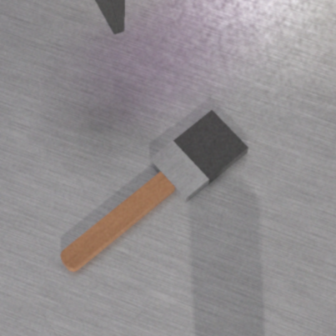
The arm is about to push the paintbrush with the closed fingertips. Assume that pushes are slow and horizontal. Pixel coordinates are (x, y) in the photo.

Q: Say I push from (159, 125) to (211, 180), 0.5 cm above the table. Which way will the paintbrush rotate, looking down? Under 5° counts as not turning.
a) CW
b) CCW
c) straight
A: a
